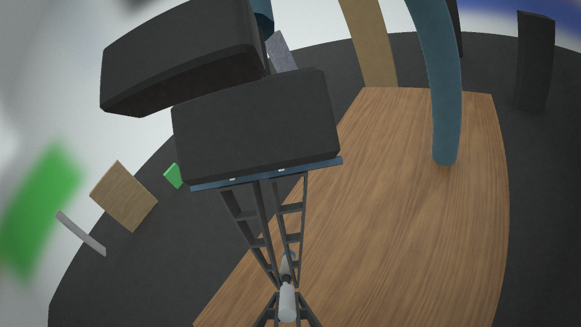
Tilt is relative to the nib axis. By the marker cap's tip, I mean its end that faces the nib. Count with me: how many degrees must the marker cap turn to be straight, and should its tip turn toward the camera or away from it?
11.2 degrees, toward the camera.

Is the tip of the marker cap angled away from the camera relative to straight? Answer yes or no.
yes

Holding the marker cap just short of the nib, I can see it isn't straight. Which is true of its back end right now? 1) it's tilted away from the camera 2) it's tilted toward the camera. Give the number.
2

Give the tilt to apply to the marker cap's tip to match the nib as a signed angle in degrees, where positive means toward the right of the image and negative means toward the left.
+2.6°

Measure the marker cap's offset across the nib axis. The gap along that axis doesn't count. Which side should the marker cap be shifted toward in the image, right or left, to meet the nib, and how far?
Left, 2.0 mm

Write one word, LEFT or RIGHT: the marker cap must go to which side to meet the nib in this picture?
LEFT

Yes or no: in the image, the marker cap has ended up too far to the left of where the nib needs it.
No
